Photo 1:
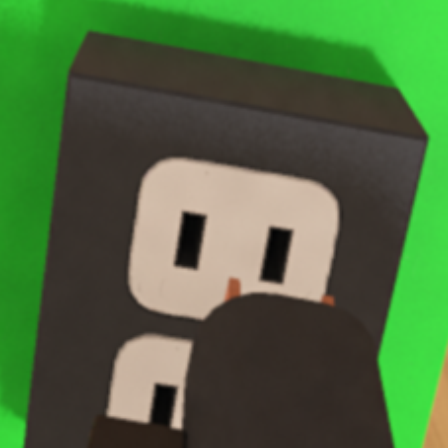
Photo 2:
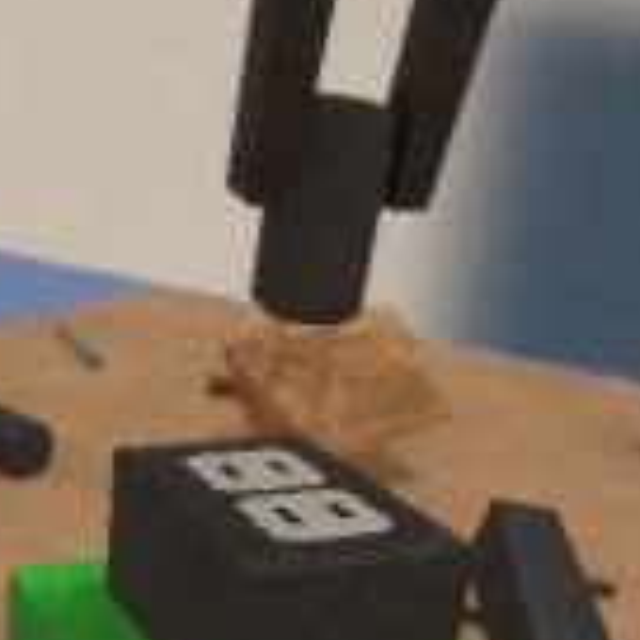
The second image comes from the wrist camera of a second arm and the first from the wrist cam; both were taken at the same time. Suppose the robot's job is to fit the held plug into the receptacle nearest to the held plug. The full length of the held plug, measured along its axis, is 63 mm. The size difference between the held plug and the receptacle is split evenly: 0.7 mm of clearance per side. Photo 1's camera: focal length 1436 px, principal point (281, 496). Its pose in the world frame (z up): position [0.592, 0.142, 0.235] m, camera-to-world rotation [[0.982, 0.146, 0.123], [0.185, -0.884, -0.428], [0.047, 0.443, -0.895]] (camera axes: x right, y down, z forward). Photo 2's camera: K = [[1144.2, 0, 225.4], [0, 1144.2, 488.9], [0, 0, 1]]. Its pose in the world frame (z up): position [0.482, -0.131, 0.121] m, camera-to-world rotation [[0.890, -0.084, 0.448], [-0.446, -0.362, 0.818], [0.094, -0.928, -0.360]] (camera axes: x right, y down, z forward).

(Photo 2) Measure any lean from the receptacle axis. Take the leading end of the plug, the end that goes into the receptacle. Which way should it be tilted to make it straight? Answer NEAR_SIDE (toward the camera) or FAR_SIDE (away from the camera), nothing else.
NEAR_SIDE
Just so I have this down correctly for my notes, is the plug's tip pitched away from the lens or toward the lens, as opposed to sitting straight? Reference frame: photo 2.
Away
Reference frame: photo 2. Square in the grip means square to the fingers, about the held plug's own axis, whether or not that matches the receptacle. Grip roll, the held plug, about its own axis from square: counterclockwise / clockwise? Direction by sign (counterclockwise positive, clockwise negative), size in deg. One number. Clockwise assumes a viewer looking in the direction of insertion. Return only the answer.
0
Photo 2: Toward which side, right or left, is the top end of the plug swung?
right
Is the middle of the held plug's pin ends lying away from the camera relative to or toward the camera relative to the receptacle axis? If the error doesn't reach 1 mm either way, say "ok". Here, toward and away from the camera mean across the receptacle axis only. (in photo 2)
Away
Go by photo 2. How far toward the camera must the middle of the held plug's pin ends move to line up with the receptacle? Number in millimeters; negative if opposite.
+1.6
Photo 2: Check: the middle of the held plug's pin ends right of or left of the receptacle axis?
Right
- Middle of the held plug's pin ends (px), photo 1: (276, 307)
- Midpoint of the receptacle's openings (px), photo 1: (233, 248)
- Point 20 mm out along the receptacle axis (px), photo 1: (235, 291)
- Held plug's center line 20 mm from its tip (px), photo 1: (280, 374)
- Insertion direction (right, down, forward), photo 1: [-0.05, -0.44, 0.90]
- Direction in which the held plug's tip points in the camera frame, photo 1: [-0.03, -0.53, 0.85]
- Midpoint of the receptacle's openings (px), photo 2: (254, 469)
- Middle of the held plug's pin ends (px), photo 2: (289, 391)
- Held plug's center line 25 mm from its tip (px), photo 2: (308, 284)
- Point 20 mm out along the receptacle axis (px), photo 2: (264, 385)
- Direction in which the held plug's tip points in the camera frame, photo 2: [-0.14, 0.89, 0.44]
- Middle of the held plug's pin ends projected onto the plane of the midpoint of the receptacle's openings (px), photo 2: (280, 469)
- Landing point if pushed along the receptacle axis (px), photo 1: (270, 265)
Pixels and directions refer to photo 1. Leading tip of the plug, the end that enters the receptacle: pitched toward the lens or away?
Toward the lens
